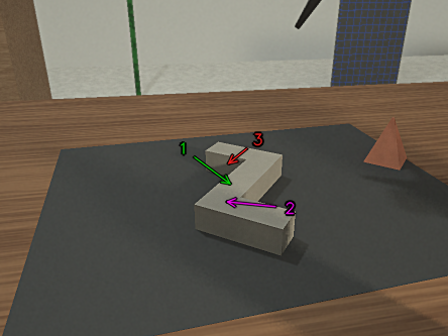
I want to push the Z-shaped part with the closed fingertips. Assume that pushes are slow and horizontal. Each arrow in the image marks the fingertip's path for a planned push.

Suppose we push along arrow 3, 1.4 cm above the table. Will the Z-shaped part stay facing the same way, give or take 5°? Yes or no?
No
